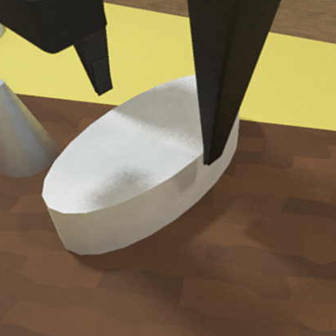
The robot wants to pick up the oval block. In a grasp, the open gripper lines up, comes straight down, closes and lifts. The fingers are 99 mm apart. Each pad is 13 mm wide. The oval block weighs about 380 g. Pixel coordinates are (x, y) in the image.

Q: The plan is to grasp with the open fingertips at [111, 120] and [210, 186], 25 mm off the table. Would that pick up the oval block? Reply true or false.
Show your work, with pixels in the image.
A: Way in: clear.
The fingers overlap it by 16 mm from their tips.
Width at the pads: 77 mm
Once gripped, the pads press on it head-on.
Weight: about 380 g
Center of mass: [155, 154], 2 mm horizontally from the middle of where it's gripped
The pads can hold that.
Answer: true
